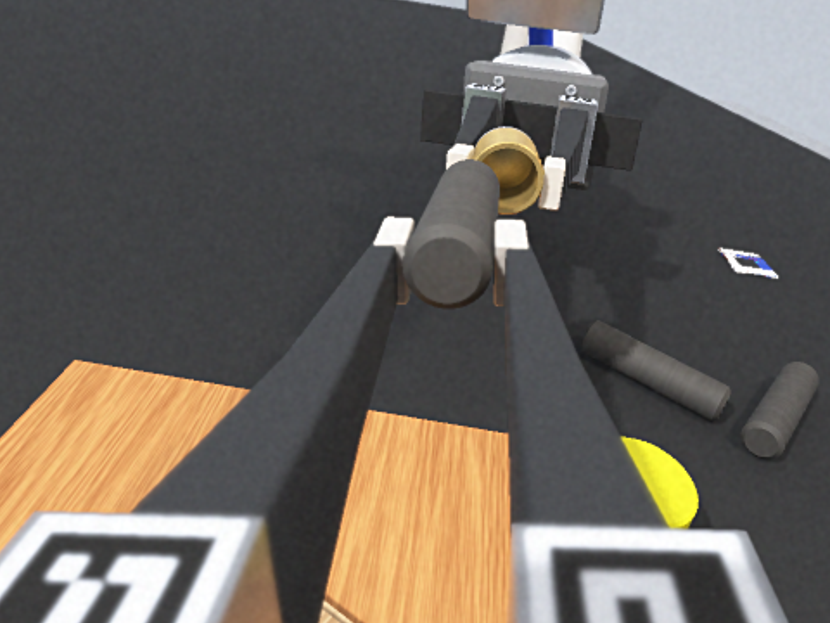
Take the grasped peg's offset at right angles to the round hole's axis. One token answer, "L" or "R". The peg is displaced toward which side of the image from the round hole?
L
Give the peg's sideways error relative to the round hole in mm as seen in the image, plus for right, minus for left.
-10.9 mm
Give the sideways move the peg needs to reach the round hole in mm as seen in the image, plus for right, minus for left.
+10.9 mm
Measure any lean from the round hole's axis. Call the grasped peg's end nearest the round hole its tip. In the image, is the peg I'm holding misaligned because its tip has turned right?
Yes
